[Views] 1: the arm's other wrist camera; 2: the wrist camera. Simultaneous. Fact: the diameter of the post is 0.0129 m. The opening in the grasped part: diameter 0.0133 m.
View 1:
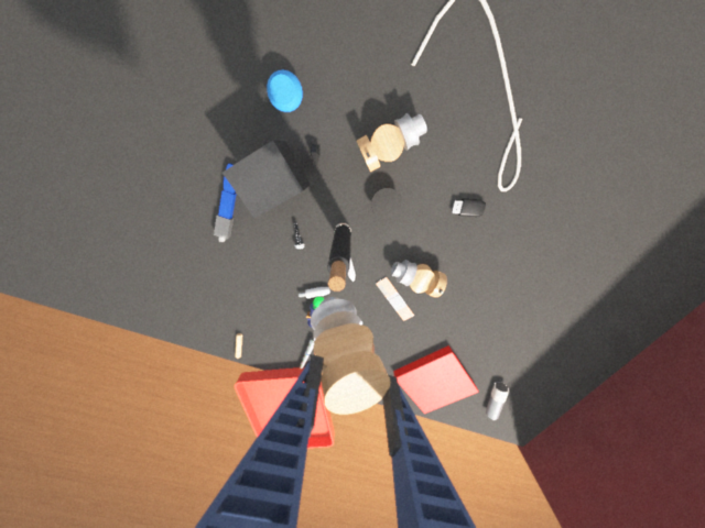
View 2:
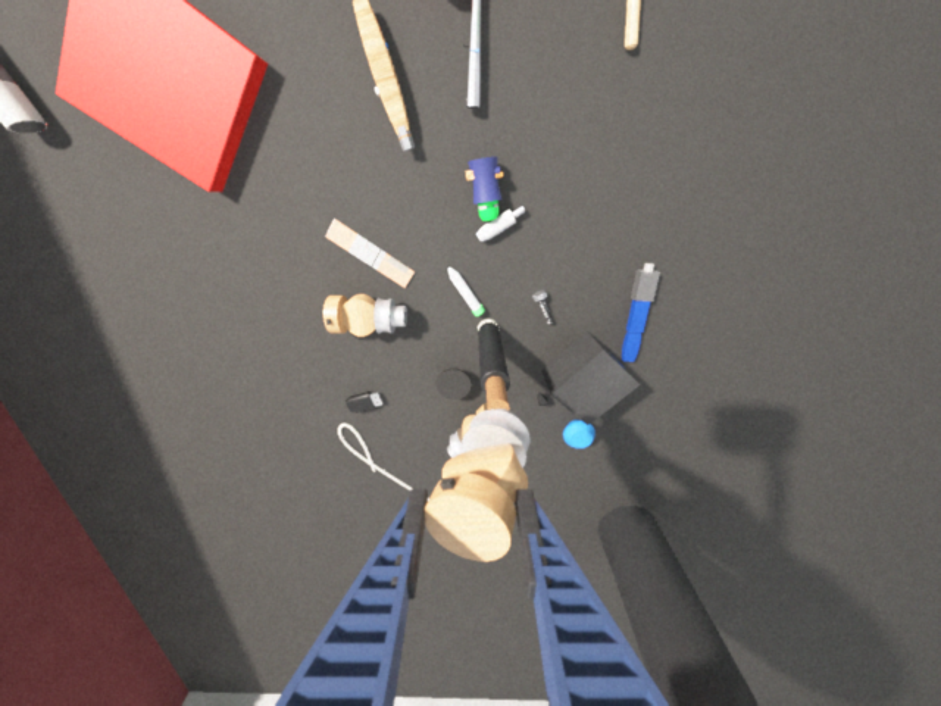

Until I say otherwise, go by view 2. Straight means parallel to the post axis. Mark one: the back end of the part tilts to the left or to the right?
left
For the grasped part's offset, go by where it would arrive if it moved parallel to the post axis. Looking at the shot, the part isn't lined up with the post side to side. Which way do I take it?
Left
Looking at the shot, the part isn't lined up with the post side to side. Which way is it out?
Right
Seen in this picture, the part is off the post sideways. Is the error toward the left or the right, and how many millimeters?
Toward the right, 1.9 mm
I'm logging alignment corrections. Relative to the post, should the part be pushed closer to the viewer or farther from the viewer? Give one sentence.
It should be pushed farther from the viewer.
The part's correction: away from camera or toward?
Away from the camera.
